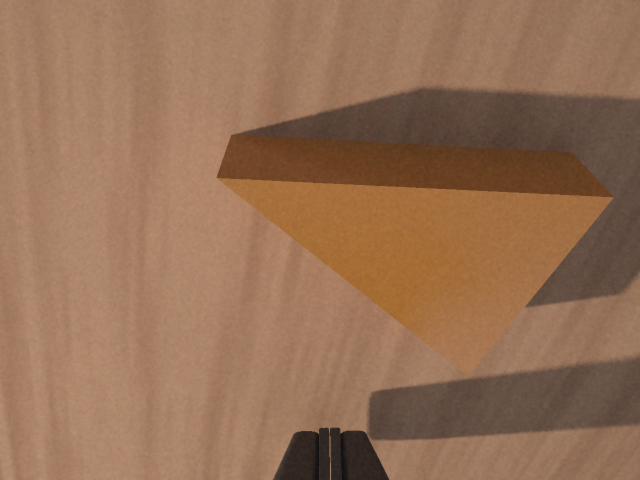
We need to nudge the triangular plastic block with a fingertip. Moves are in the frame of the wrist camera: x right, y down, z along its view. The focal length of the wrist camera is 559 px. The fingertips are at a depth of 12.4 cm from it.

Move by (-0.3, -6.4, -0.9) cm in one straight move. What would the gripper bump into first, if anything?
The table

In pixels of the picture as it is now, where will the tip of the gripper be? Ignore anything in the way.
(318, 154)
